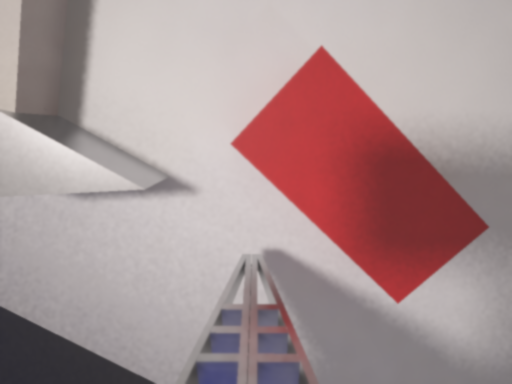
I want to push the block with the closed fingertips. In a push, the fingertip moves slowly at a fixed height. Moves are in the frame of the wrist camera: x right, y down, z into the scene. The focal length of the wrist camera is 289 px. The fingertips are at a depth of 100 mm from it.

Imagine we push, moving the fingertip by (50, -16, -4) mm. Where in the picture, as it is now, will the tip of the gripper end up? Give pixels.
(401, 215)

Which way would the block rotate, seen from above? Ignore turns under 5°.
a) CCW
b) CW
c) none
a
